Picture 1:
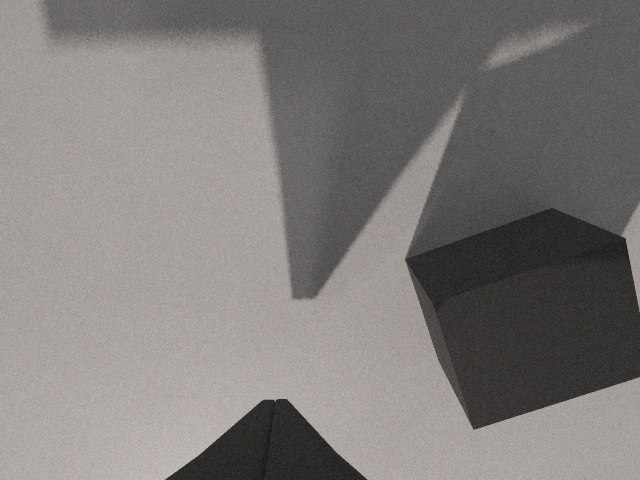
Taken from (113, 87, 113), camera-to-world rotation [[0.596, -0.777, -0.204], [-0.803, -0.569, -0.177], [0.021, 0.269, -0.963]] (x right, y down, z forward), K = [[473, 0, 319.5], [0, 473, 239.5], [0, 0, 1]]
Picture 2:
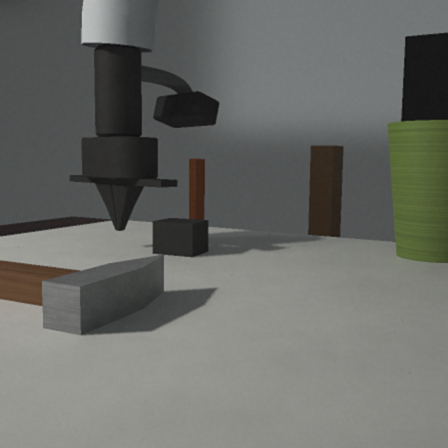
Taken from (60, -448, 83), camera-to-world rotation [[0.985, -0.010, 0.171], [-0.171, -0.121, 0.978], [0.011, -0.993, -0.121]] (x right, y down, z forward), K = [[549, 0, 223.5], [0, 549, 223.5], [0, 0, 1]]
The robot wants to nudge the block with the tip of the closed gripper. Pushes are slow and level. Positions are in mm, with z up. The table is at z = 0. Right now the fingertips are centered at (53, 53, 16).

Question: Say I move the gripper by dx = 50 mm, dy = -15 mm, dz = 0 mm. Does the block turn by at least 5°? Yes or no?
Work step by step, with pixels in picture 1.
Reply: The push goes from (275, 409) to (462, 285).
In picture 1, it goes mostly right.
The center of mass is at (515, 310). Projected to the push's height, it's at (519, 314).
The push's line passes above the center of mass.
Pushing right, above the center of mass, turns it clockwise.
Answer: Yes

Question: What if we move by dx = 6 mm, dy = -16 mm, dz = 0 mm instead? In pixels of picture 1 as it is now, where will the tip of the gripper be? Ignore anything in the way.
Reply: (344, 423)

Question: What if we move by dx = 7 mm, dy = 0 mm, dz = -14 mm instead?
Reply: (294, 357)
